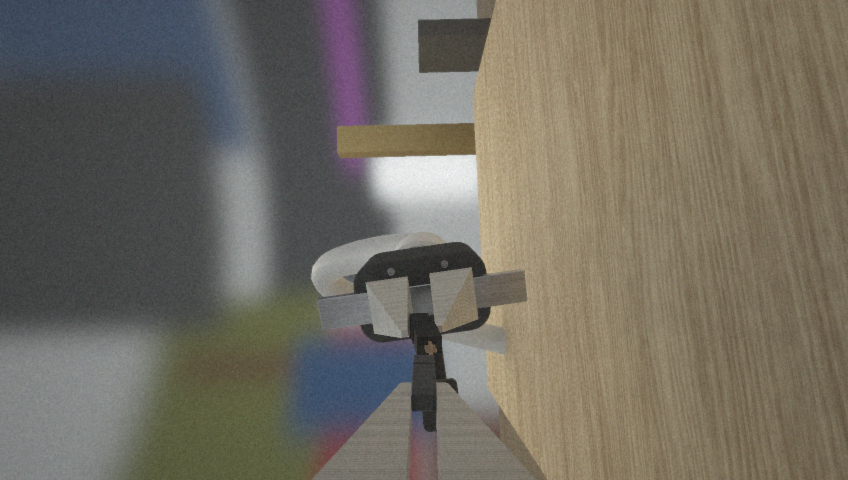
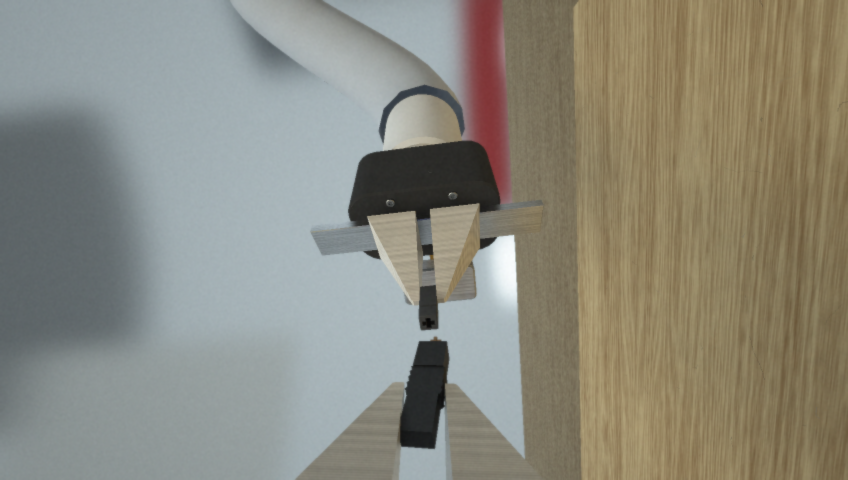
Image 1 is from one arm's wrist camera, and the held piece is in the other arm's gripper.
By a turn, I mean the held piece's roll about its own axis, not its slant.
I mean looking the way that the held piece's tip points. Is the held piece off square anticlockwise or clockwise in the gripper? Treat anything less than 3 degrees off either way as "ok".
anticlockwise
